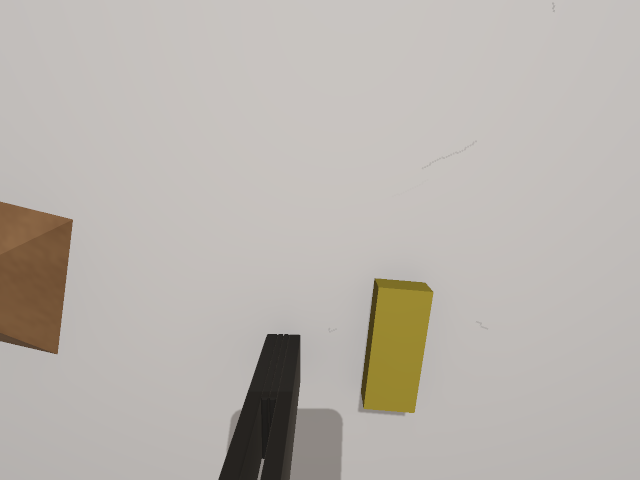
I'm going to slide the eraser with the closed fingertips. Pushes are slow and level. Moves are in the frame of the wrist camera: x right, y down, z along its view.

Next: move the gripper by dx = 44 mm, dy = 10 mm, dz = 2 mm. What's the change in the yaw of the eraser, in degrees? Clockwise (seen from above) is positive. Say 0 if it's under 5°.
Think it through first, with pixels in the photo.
The push goes from (284, 357) to (391, 380).
In the photo, it goes mostly right.
The center of mass is at (394, 345).
The push's line passes below the center of mass.
Pushing right, below the center of mass, turns it counterclockwise.
Answer: -33

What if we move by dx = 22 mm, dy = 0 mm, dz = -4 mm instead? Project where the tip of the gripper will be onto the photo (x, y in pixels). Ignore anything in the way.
(340, 360)
